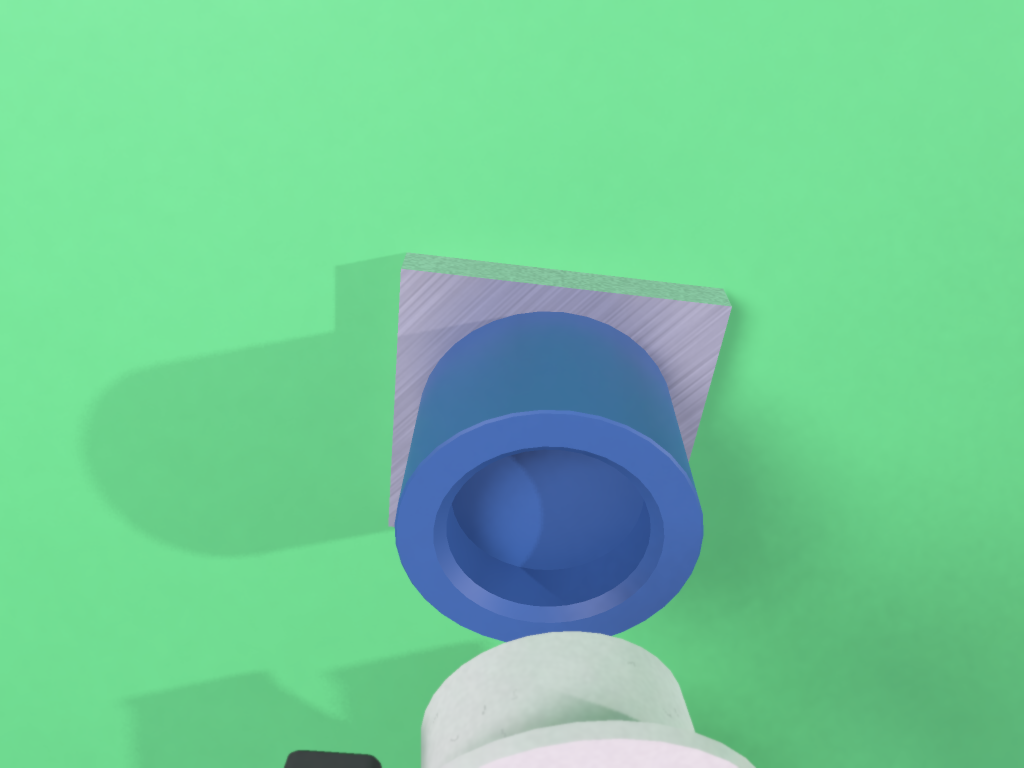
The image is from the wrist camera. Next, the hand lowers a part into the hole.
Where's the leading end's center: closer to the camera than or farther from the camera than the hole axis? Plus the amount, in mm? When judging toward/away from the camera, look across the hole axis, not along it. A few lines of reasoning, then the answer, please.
Leading end at [553, 729], hole at [548, 541]
Gap along the axis ≈ 40.2 mm
Pushed straight in, it lands at [548, 515]
Its miss has a component of 25.4 px closer to the camera
Scale that way ≈ 4.64 px/mm
Offset = 25.4 / 4.64 = 5.5 mm
So: 5.5 mm closer
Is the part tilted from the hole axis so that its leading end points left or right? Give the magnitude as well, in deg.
7 degrees left
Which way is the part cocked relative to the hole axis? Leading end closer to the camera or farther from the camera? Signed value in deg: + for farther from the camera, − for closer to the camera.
2
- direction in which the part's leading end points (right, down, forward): [-0.10, -0.47, 0.87]
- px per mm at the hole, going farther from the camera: 4.5
